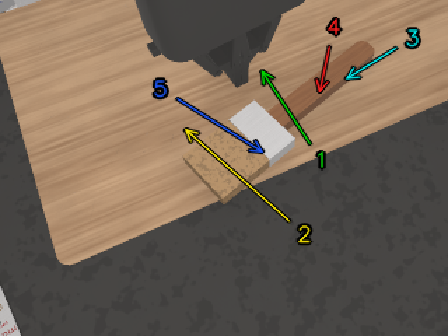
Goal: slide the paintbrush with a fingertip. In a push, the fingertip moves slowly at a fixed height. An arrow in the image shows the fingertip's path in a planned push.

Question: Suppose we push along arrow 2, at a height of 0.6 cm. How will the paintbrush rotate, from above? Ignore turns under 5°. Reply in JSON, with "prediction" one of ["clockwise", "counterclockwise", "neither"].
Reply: {"prediction": "clockwise"}
